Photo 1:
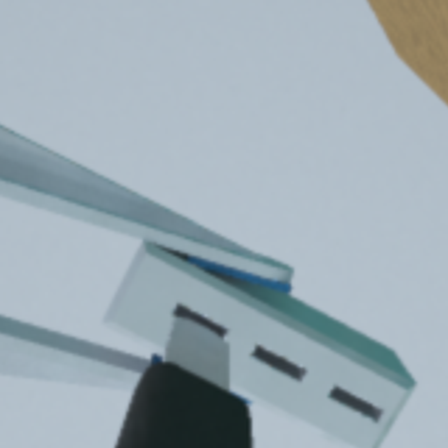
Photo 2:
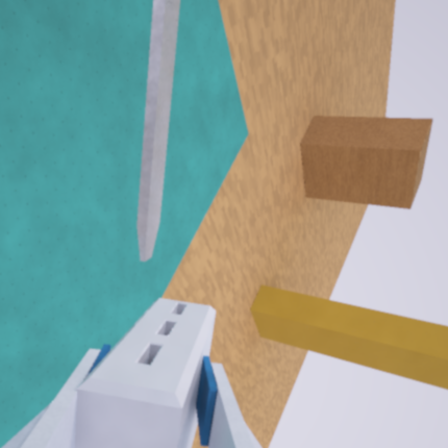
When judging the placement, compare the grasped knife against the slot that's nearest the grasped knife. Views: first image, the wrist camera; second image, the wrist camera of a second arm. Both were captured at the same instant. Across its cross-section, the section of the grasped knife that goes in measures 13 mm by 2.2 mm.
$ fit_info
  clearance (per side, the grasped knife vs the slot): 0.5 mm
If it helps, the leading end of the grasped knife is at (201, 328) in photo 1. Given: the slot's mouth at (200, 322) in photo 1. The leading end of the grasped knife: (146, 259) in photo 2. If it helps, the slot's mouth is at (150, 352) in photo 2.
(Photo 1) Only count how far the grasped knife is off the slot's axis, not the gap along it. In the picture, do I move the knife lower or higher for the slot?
Move it lower in the picture.
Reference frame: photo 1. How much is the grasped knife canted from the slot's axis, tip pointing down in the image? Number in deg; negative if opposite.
0
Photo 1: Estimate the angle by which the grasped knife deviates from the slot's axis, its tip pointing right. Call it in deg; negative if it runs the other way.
0
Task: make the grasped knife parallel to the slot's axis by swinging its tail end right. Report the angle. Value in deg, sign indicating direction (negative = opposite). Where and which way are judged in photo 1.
0
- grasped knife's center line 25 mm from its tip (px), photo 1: (198, 350)
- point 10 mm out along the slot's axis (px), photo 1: (199, 329)
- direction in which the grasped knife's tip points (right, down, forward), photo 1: [0.01, -0.30, 0.96]
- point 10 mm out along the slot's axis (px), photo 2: (153, 315)
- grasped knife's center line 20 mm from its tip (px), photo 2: (153, 166)
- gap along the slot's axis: 24 mm
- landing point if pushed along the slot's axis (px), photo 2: (138, 352)
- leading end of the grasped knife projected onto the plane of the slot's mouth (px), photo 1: (203, 310)
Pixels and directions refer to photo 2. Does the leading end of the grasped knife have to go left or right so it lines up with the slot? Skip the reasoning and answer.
right
